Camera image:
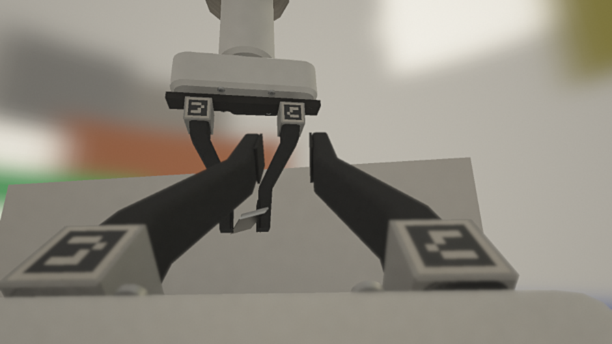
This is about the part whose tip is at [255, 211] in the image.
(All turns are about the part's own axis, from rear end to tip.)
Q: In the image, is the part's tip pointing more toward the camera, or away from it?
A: toward

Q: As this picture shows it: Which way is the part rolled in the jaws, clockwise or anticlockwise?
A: anticlockwise

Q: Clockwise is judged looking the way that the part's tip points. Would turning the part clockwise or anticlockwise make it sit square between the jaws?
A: anticlockwise
